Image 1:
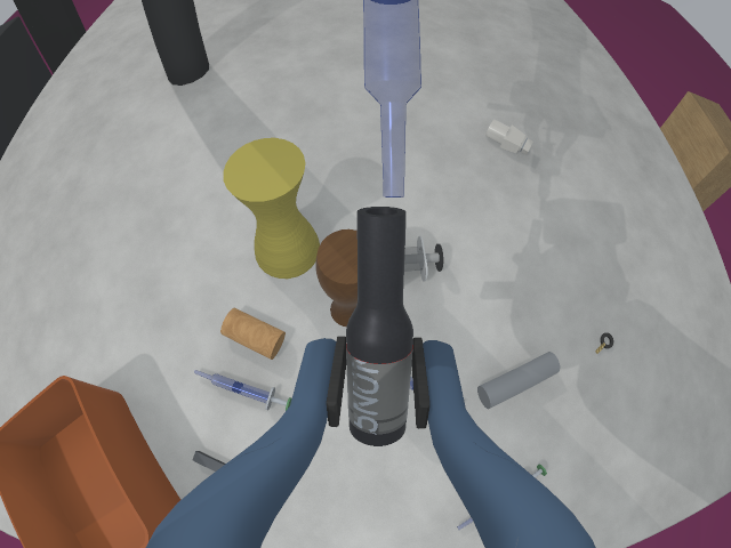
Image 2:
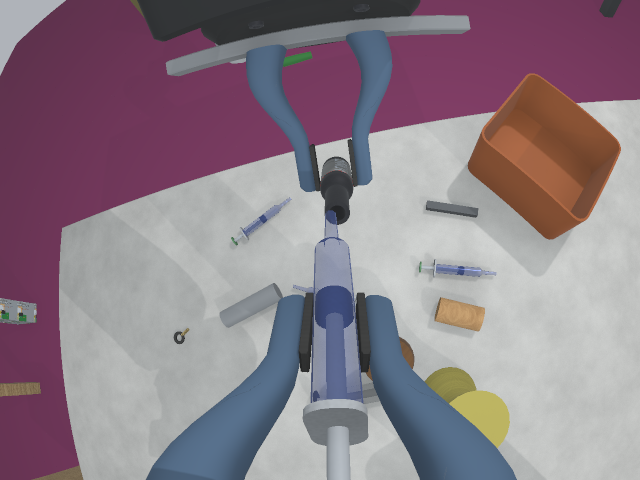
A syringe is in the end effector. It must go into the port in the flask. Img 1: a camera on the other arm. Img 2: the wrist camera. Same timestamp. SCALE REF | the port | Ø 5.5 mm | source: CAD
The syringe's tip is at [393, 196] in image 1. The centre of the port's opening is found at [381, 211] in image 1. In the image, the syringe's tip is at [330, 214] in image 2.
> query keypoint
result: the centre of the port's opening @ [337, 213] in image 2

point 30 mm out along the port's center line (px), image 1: [382, 33]
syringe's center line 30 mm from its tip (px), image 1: [391, 25]
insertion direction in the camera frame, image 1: [0.00, 0.93, 0.38]
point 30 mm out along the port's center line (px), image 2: [337, 263]
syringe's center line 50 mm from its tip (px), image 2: [335, 347]
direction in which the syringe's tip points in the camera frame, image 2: [0.01, -0.59, 0.81]
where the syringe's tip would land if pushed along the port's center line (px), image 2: [330, 211]
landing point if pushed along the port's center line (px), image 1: [393, 212]

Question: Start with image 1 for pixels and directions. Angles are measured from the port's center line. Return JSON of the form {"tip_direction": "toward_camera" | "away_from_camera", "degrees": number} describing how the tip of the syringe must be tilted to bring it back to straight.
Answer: {"tip_direction": "away_from_camera", "degrees": 8}

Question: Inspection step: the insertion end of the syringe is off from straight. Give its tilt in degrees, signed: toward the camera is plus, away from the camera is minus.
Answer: 8°

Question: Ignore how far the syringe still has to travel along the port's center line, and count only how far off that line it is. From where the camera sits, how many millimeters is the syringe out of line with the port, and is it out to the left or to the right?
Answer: 2 mm, to the right

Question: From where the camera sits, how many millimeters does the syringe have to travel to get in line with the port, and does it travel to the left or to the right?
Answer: 2 mm, to the left

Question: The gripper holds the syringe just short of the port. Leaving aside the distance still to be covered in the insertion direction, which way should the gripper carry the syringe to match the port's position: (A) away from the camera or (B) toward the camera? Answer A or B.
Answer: A

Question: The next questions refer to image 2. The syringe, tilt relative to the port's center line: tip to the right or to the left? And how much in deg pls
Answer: left, 2 degrees

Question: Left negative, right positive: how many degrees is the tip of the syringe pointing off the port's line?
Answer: -2°
